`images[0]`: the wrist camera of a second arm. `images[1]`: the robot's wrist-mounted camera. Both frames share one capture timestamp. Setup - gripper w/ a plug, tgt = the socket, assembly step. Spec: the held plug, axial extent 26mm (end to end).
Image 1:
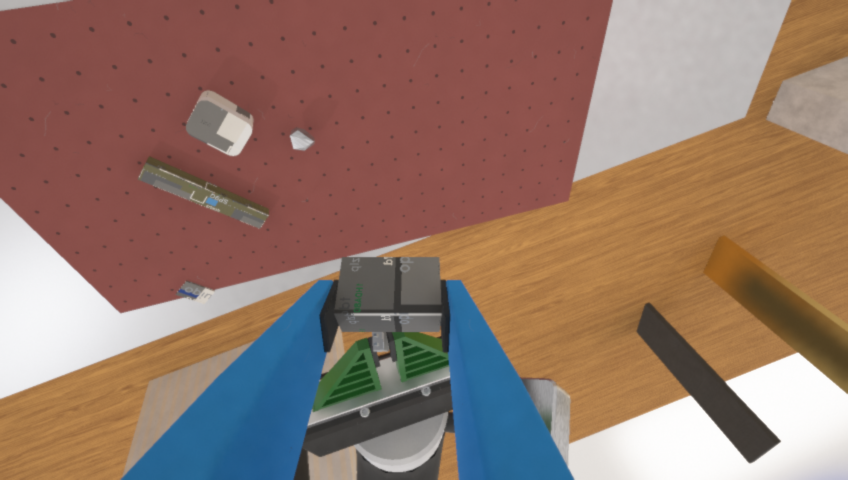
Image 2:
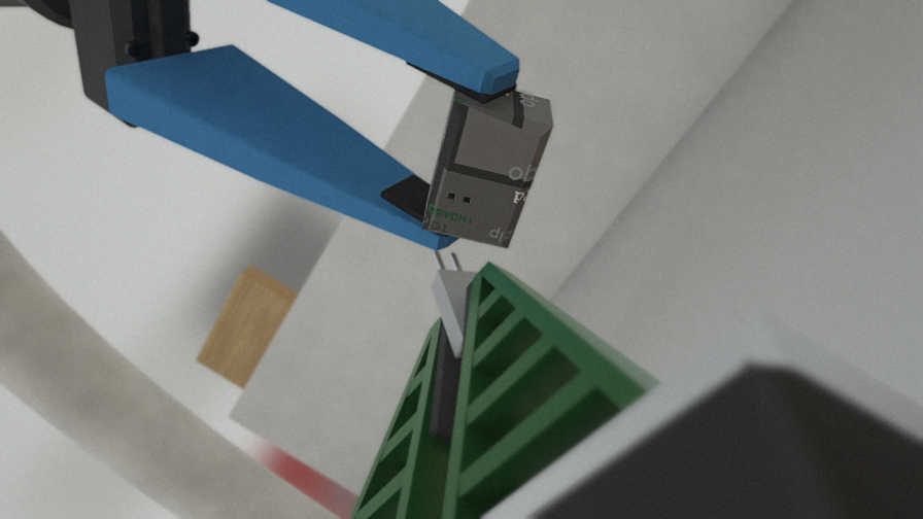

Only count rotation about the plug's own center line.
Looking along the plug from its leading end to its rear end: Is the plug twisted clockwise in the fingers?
yes

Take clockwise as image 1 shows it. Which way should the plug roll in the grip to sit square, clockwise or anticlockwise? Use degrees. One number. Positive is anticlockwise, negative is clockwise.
13

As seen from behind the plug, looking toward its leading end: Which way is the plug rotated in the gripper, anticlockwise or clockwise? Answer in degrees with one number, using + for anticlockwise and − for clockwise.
13
